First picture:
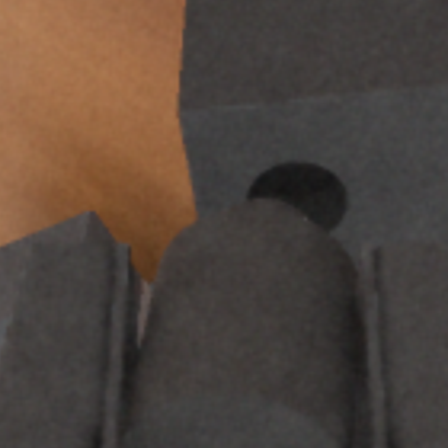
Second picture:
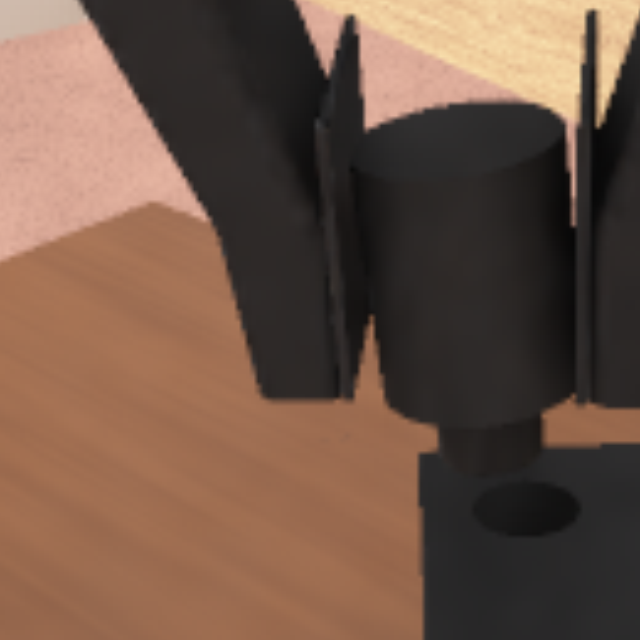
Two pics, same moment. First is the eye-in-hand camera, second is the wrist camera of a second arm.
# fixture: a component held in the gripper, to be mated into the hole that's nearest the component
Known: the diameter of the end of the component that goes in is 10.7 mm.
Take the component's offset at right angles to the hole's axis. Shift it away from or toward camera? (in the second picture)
Toward
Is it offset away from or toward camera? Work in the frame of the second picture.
Away
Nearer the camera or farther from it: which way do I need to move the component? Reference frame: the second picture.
Nearer the camera.
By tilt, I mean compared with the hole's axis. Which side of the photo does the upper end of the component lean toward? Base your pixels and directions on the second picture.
The left.
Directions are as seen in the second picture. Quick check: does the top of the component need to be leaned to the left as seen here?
No.
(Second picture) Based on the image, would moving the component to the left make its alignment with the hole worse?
Yes
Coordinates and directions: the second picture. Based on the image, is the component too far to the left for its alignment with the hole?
Yes
